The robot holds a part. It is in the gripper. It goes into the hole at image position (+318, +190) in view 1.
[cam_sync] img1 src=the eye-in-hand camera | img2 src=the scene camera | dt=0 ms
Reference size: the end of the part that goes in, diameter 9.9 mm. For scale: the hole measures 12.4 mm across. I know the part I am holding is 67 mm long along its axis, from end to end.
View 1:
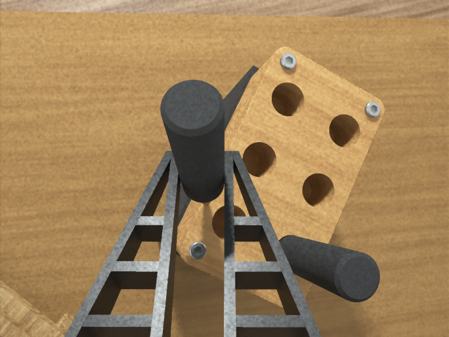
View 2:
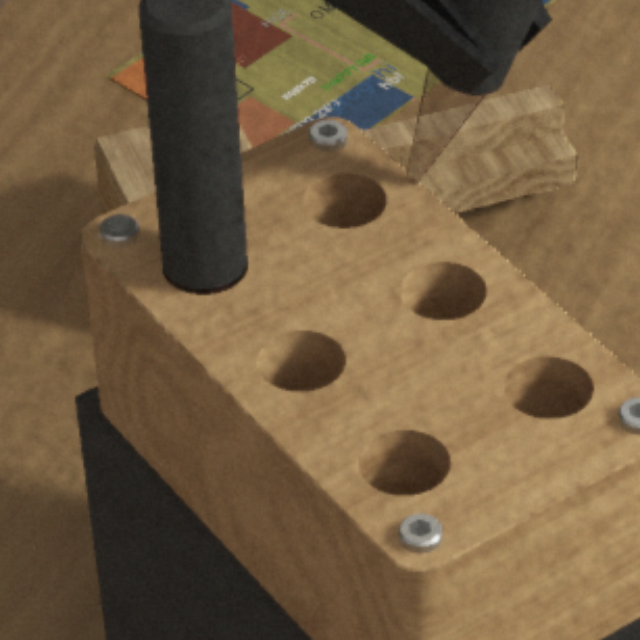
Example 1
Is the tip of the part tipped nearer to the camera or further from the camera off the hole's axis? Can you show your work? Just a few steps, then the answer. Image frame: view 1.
Tip at (206, 203)
50 mm back along its center line: (197, 142)
If it were straight, that would be at (242, 206)
The difference has a component of 42.0 px nearer to the camera
At about 4.37 px/mm, that's 42.0 / 4.37 = 9.6 mm
Its tail end leans asin(9.6 / 50) = 11° that way, so its tip points further from the camera
=> Further
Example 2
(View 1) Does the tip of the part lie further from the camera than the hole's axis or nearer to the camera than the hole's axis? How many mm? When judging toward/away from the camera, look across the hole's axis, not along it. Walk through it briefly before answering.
View 1: tip at (206, 203), hole at (318, 190)
View 2: tip at (411, 179), hole at (301, 360)
Let g be the gap along the axis, d the offset away from view 1's camera, and s the offset downward in view 1
s ≈ 4.4 mm
In view 1 it looks -37.2 mm out along the axis: 0.41 g + 0.91 d - 0.03 s = -37.2
In view 2 it looks 26.1 mm out along the axis: 0.72 g - 0.59 d + 0.36 s = 26.1
Solving: g = 0.5 mm, d = -41.0 mm
=> 41.0 mm nearer
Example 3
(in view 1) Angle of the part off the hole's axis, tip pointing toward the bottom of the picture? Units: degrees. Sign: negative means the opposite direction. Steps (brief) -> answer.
Tip at (206, 203)
50 mm back along its center line: (197, 142)
If it were straight, that would be at (242, 206)
The difference has a component of 64.1 px toward the top of the picture
At about 4.45 px/mm, that's 64.1 / 4.45 = 14.4 mm
Its tail end leans asin(14.4 / 50) = 17° that way, so its tip points toward the bottom of the picture
=> 17
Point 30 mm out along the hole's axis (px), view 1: (361, 188)
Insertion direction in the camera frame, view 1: [-0.20, 0.07, 0.98]
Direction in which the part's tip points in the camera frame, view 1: [0.00, 0.35, 0.94]
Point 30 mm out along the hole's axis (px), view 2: (293, 195)
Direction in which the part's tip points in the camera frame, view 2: [-0.35, 0.67, 0.65]
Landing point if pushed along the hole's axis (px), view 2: (411, 182)
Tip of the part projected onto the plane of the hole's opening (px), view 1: (206, 203)
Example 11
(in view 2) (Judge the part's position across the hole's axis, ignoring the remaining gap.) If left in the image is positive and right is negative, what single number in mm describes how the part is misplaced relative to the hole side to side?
-16.4 mm
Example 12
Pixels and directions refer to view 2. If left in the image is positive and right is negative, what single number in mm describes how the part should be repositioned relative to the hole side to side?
+16.4 mm
